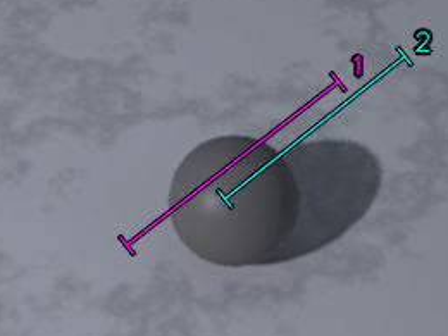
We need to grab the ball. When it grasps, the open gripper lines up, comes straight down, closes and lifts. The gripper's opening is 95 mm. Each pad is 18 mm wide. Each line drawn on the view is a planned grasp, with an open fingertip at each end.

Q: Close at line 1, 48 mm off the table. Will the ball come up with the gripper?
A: No
